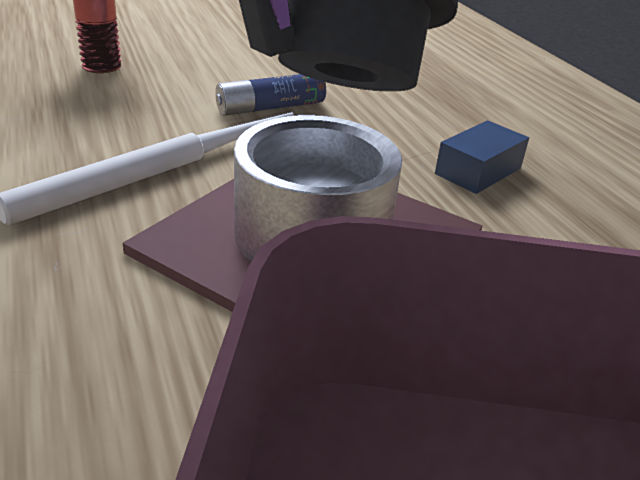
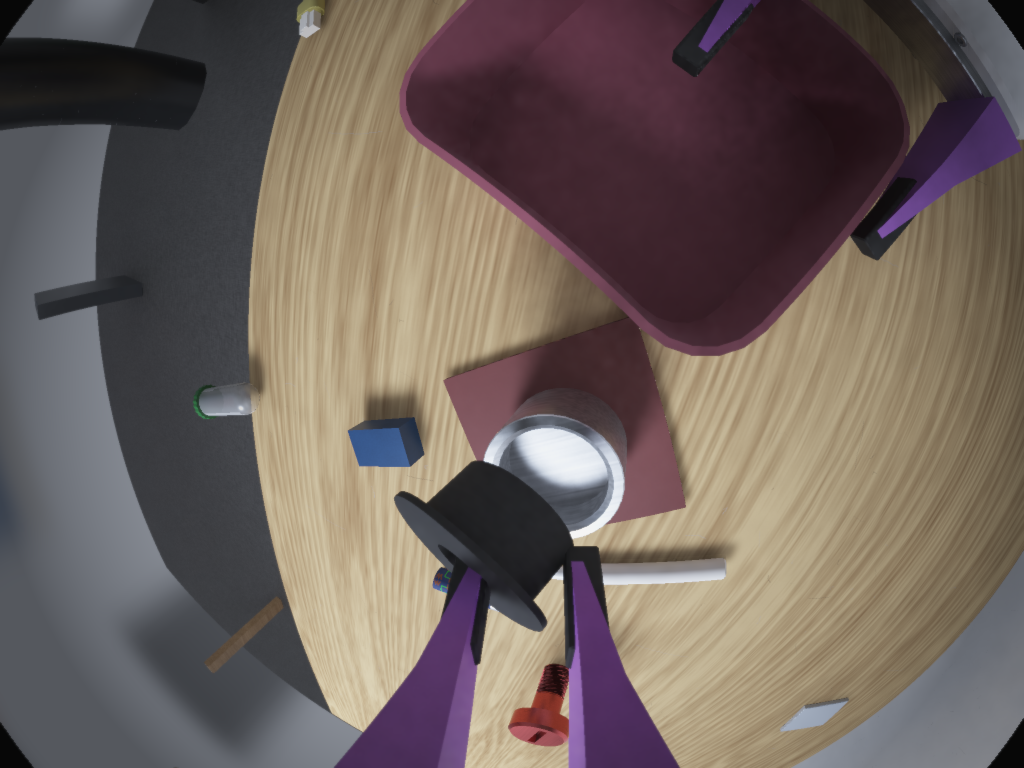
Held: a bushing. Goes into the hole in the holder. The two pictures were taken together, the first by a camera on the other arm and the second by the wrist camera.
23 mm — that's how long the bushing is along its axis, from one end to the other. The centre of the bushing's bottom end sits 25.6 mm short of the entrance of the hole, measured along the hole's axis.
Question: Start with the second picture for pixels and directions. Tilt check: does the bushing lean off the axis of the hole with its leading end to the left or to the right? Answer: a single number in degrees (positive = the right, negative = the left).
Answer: 15
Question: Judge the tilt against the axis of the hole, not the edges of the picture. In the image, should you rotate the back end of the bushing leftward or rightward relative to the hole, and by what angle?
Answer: Rightward, 15°
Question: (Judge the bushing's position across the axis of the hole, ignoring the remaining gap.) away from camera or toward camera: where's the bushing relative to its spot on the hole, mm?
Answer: toward camera, 2.6 mm
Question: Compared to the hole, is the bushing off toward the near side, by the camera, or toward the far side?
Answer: Toward the near side, 2.6 mm.
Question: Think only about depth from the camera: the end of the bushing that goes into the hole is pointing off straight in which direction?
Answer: Toward the camera
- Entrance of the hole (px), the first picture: (318, 150)
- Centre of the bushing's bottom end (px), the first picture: (347, 72)
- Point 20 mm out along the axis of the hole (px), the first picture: (323, 88)
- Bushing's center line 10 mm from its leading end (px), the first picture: (353, 37)
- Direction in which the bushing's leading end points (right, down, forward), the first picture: [-0.19, 0.98, 0.03]
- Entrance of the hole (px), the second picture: (550, 483)
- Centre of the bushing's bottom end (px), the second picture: (517, 512)
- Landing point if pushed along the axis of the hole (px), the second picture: (538, 470)
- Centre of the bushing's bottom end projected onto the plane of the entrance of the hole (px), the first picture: (339, 153)
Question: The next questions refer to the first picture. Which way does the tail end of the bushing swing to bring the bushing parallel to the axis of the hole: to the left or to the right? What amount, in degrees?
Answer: 6° left
